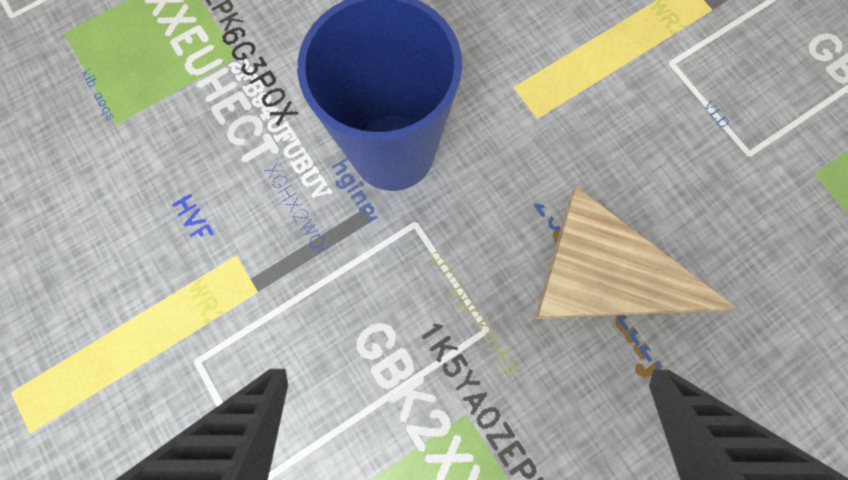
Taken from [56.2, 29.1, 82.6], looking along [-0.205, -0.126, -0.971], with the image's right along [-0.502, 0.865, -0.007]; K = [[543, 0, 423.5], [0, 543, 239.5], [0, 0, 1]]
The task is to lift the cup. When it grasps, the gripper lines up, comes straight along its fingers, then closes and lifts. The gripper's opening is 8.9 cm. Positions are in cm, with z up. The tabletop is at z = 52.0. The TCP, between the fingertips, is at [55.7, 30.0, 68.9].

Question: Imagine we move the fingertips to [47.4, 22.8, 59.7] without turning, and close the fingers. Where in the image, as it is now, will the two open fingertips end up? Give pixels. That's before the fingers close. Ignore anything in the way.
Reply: [307, 131] and [502, 131]

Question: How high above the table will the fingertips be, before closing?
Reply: 7.7 cm

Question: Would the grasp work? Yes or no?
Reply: No

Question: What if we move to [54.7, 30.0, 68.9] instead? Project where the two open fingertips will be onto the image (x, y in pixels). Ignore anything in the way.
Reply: [310, 339] and [668, 339]

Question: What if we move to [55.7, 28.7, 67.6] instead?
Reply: [261, 353] and [590, 354]

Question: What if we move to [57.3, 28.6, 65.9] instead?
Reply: [246, 399] and [547, 400]

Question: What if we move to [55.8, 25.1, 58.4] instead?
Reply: [255, 321] and [455, 322]

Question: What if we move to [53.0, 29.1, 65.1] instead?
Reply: [340, 287] and [614, 288]

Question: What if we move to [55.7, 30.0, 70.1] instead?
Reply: [273, 376] and [673, 378]

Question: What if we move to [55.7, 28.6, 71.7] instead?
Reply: [192, 340] and [644, 342]
